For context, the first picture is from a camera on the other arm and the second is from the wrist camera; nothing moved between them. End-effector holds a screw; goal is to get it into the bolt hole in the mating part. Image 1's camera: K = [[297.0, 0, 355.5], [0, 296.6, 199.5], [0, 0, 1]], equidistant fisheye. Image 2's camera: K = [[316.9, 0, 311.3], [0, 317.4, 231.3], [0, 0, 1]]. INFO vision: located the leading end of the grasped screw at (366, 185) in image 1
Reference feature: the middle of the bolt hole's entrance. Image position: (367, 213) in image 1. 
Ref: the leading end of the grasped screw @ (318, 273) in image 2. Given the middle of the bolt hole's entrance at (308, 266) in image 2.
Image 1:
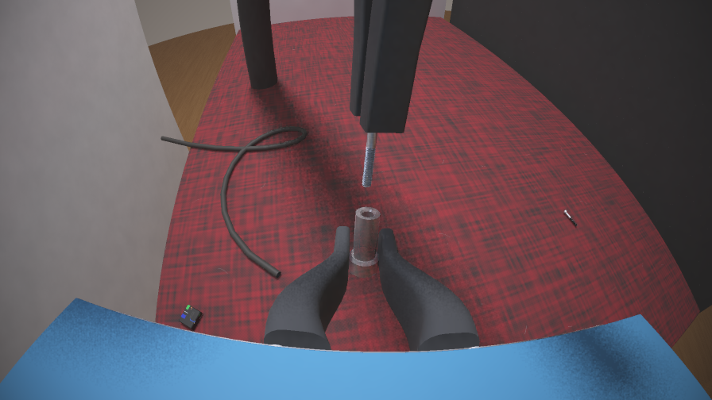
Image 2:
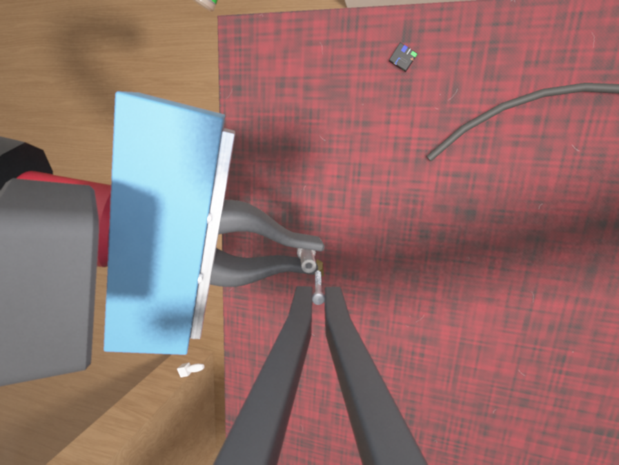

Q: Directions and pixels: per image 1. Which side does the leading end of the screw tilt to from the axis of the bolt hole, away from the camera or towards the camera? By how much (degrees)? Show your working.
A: Leading end at (366, 185)
10 mm back along its center line: (369, 156)
If it were straight, that would be at (368, 155)
The difference has a component of 1.1 px towards the camera
At about 1.12 px/mm, that's 1.1 / 1.12 = 1.0 mm
Its rear end leans asin(1.0 / 10) = 6° that way, so its leading end points away from the camera
So: 6° away

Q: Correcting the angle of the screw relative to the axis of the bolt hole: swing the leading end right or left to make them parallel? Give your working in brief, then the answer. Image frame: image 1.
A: Leading end at (366, 185)
10 mm back along its center line: (369, 156)
If it were straight, that would be at (368, 155)
The difference has a component of 1.1 px right
At about 3.31 px/mm, that's 1.1 / 3.31 = 0.3 mm
Its rear end leans asin(0.3 / 10) = 2° that way, so its leading end points left
So: Right

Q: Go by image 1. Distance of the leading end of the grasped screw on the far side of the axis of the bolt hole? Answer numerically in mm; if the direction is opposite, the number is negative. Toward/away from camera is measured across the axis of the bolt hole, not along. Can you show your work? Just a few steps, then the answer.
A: Image 1: leading end at (366, 185), bolt hole at (367, 213)
Image 2: leading end at (318, 273), bolt hole at (308, 266)
Let g be the gap along the axis, d the offset away from image 1's camera, and s the offset to the right in image 1
s ≈ -1.2 mm
In image 1 it looks 8.8 mm out along the axis: 0.86 g + 0.51 d = 8.8
In image 2 it looks 4.1 mm across the axis (right is positive): 0.89 d - 0.46 s = 4.1
Solving: g = 7.9 mm, d = 4.0 mm
So: 4.0
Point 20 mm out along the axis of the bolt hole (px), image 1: (372, 153)
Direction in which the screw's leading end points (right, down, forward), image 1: [-0.08, 0.82, 0.56]
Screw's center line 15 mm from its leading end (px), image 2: (318, 288)
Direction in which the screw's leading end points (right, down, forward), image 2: [0.01, -0.36, 0.93]
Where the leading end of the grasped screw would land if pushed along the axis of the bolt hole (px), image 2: (316, 266)
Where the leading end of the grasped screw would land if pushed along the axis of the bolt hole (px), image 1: (364, 206)
